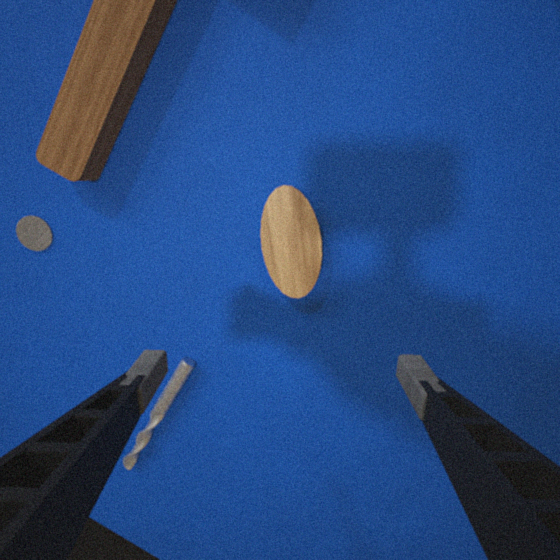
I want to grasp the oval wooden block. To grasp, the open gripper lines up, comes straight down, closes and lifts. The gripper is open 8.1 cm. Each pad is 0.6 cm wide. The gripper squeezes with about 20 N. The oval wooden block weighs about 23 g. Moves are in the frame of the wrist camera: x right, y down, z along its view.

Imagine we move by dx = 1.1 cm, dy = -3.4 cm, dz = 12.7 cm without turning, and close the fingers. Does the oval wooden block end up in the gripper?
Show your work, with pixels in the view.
Open fingertips: (239, 273) and (353, 274)
Their height above the table: 0.7 cm
Way in: clear.
The fingers overlap it by 0.9 cm from their tips.
Width at the pads: 3.3 cm
Once gripped, the pads press on it about 15° from head-on.
Weight: about 23 g
Center of mass: (291, 242), 2.3 cm horizontally from the middle of where it's gripped
The pads can hold that.
Answer: Yes.

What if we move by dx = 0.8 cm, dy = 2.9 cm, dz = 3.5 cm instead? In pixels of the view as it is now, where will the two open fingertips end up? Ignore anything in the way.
(209, 408) and (387, 411)
